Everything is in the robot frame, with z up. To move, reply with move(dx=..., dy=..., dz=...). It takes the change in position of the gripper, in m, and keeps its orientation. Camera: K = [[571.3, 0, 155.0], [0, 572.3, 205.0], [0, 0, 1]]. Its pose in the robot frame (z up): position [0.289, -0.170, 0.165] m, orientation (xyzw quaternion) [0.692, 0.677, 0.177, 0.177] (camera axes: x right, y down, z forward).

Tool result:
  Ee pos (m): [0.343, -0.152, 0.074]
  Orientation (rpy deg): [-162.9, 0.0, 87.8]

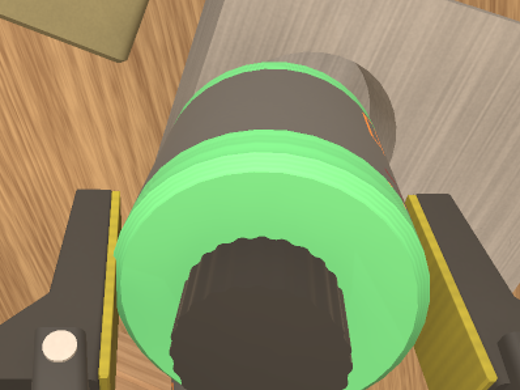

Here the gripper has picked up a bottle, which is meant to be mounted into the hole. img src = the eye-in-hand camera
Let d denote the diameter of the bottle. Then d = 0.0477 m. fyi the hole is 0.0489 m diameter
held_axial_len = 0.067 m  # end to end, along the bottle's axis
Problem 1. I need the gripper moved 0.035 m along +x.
move(dx=0.035, dy=0.000, dz=0.000)

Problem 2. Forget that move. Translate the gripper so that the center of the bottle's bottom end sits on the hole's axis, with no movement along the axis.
move(dx=0.002, dy=0.010, dz=0.000)
